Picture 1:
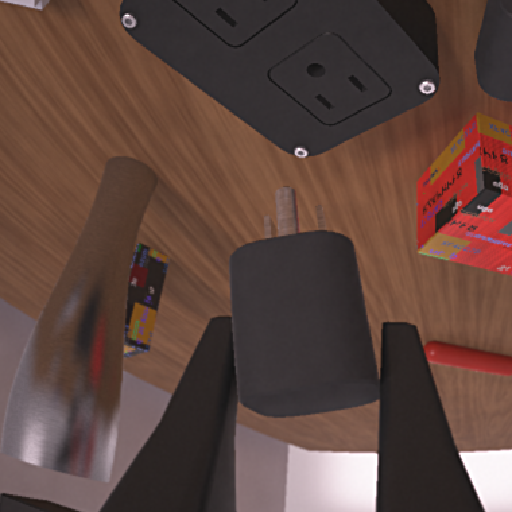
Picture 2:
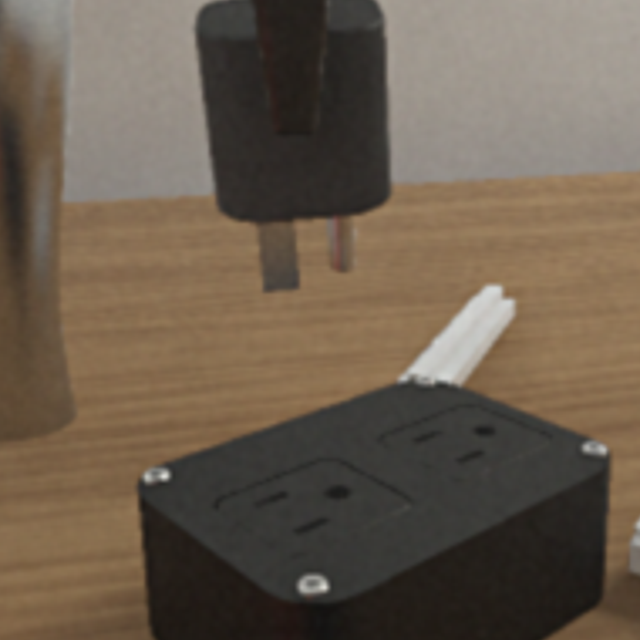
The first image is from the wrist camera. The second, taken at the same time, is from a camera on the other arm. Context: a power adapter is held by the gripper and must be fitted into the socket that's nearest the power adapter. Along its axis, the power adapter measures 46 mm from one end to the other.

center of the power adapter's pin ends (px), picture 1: (290, 205)
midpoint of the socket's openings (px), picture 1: (329, 82)
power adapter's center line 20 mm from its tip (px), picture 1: (298, 283)
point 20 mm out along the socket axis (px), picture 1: (321, 133)
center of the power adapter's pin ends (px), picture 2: (310, 270)
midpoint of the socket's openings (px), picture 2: (313, 502)
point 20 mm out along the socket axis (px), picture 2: (309, 402)
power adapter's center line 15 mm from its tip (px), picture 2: (303, 193)
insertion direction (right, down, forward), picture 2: [0.01, 0.96, 0.28]
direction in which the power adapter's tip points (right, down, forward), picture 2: [0.03, 0.88, 0.48]
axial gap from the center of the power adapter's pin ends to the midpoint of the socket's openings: 43.4 mm
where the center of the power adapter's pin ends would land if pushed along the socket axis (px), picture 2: (317, 490)
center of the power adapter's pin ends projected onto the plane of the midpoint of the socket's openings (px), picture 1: (313, 80)
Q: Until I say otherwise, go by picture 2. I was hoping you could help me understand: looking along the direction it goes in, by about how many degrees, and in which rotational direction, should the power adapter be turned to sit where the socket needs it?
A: 35° counterclockwise
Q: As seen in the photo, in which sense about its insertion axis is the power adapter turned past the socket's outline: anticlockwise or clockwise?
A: clockwise
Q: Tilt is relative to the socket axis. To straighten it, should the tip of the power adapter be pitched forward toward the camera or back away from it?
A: The tip should be pitched forward toward the camera.
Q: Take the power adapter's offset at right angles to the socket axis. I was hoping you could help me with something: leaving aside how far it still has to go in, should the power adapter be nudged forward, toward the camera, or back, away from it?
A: forward
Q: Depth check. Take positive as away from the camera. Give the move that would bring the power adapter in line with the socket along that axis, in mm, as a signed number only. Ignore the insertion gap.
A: -4.5
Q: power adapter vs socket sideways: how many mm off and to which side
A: 0.9 mm, right
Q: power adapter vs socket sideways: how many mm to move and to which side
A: 0.9 mm, left
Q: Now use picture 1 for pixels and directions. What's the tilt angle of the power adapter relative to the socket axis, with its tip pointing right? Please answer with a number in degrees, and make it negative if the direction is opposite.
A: -12
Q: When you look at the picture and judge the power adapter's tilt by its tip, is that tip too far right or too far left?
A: The tip is too far left.
